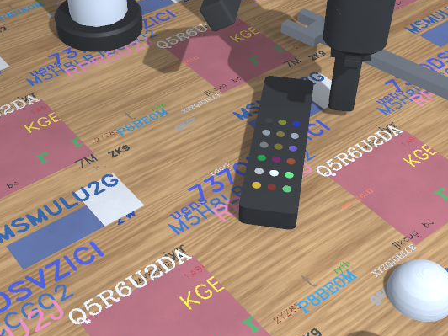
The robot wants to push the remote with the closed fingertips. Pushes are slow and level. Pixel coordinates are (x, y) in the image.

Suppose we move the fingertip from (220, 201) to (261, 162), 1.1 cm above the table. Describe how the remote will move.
It slides, and turns counterclockwise by about 15° (seen from above).
